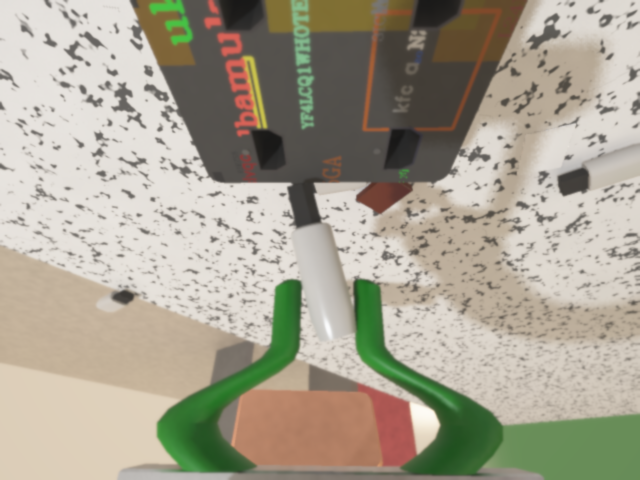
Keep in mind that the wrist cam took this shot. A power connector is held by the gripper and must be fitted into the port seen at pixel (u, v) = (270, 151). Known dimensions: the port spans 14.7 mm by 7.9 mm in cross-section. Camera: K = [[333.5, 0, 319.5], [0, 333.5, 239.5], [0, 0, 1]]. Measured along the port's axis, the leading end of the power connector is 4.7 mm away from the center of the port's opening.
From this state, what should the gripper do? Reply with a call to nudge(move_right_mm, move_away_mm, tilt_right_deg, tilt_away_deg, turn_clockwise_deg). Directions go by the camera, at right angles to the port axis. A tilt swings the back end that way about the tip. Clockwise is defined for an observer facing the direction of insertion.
nudge(-9.5, -10.7, -17, -16, 0)
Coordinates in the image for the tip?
(300, 192)
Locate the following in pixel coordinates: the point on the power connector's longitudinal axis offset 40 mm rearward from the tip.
(334, 325)
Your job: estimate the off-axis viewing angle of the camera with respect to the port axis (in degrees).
45°
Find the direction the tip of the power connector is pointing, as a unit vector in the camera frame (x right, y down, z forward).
[-0.25, -0.94, 0.22]
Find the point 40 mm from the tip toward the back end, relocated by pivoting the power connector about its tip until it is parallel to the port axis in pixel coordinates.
(293, 324)
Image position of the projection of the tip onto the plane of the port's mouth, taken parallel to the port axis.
(300, 180)
